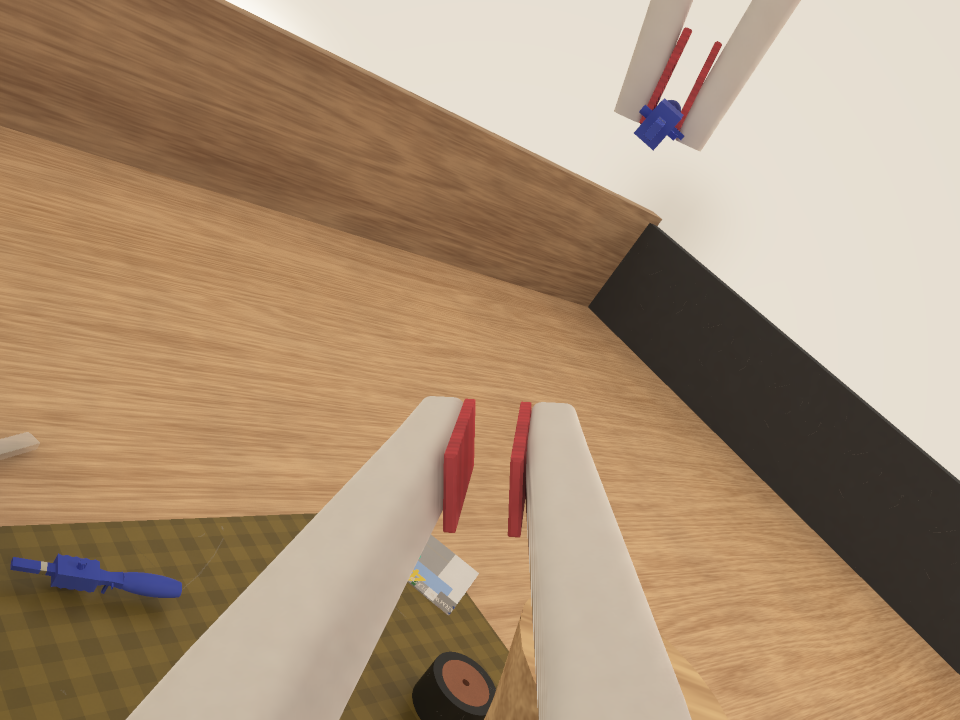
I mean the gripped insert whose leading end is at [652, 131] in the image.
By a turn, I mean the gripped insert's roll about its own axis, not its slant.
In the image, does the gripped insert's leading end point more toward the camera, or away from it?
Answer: Toward
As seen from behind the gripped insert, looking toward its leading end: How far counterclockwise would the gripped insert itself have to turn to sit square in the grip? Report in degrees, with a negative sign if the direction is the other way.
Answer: -16
